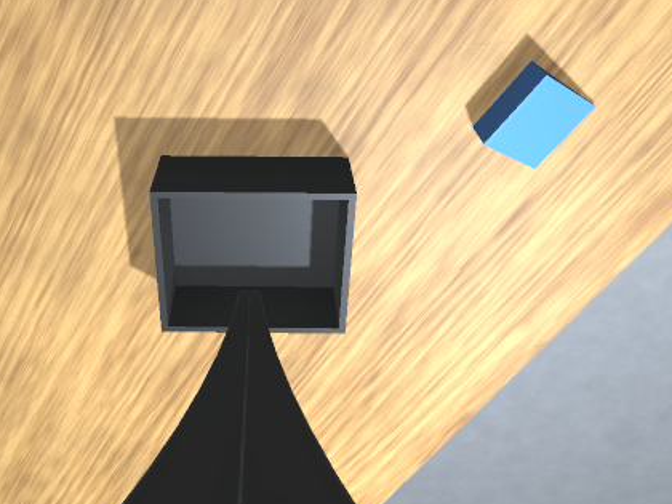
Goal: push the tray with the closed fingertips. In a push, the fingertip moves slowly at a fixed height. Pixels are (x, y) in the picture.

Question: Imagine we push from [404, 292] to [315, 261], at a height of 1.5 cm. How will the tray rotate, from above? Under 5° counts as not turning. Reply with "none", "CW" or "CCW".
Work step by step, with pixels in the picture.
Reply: In the picture, it goes mostly left.
The center of mass is at [254, 240].
The push's line passes through the center of mass.
Pushing left, through the center of mass, slides it with almost no turn.
Answer: none
